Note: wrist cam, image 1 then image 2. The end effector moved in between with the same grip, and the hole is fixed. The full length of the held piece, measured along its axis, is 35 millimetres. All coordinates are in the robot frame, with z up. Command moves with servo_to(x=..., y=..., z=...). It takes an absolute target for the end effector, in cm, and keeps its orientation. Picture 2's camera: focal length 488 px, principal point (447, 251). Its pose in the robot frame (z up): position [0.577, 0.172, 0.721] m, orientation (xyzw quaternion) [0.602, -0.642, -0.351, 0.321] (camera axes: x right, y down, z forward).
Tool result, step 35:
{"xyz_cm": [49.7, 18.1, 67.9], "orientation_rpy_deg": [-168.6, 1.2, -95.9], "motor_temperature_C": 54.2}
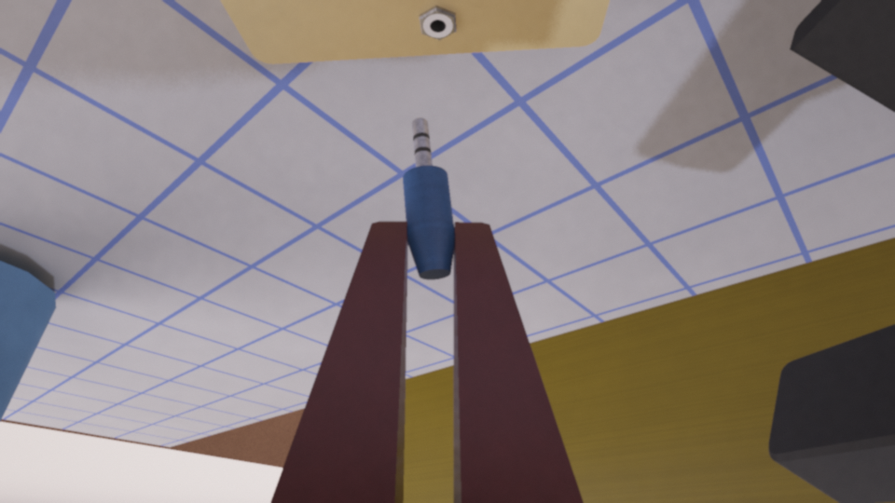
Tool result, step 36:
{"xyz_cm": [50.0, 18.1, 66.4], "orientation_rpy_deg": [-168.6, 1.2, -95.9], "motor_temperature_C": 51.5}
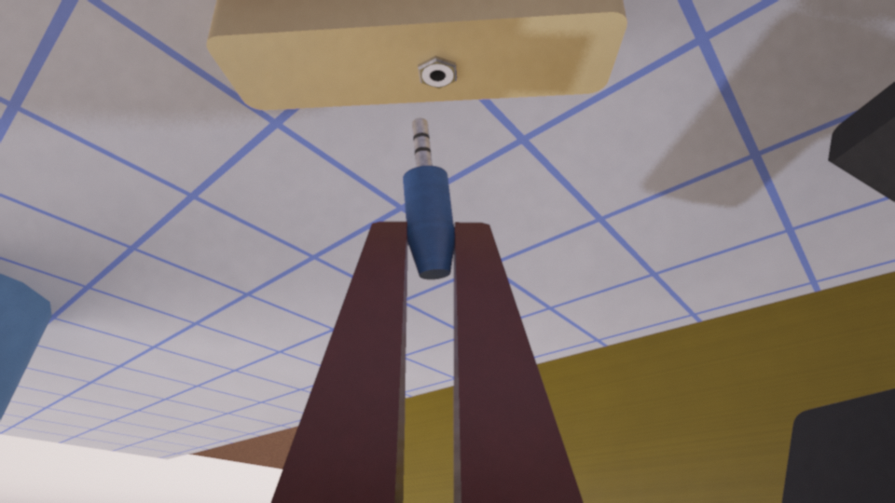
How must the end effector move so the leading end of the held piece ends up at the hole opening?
servo_to(x=50.2, y=17.7, z=65.1)

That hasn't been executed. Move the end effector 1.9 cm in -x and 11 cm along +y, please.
servo_to(x=48.1, y=29.1, z=66.4)

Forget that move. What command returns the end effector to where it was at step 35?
servo_to(x=49.7, y=18.1, z=67.9)
